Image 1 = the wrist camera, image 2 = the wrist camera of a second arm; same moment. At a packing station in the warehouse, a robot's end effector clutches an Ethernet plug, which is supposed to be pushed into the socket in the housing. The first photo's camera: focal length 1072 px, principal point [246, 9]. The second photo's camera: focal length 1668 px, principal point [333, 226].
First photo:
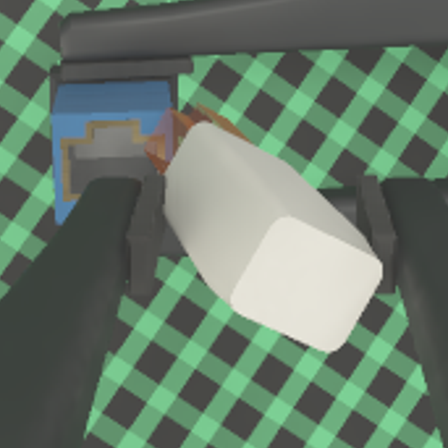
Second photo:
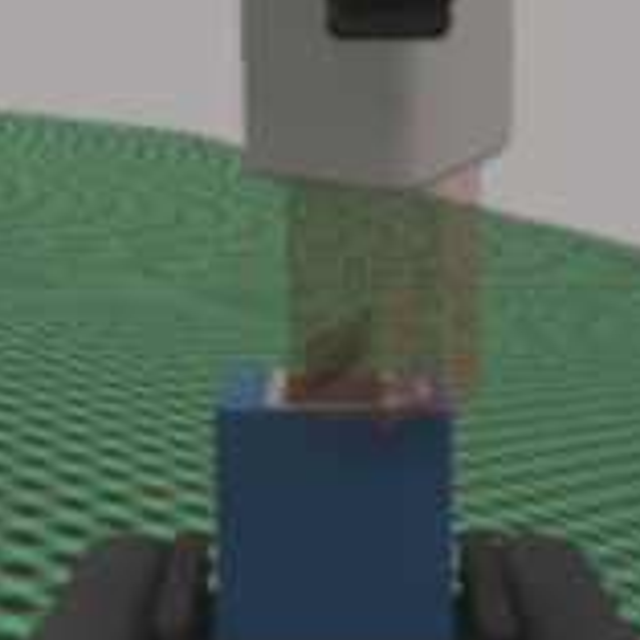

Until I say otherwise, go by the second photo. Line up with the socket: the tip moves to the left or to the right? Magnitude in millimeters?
Left, 3.3 mm
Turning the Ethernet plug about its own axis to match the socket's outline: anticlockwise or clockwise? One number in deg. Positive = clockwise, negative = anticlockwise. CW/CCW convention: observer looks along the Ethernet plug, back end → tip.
-32
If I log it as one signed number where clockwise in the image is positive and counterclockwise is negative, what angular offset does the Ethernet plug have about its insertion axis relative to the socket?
32°
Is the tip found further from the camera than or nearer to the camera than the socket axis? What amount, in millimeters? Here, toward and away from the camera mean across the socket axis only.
Nearer, 10.4 mm
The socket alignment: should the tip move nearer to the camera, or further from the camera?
Further
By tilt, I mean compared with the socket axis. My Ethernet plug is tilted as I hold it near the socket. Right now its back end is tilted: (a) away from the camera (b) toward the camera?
b
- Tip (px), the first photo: [191, 145]
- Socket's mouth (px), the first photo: [113, 167]
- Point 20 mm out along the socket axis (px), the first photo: [111, 223]
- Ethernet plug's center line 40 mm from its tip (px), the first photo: [294, 268]
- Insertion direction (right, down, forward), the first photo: [-0.11, -0.18, 0.98]
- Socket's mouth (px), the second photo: [333, 388]
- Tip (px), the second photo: [383, 394]
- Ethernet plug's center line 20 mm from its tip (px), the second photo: [381, 81]
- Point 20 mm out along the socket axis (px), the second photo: [333, 98]
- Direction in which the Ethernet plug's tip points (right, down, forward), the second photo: [0.02, 0.96, 0.27]
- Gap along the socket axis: 1.4 mm
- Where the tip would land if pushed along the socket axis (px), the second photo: [383, 416]
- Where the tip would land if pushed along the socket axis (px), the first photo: [191, 142]
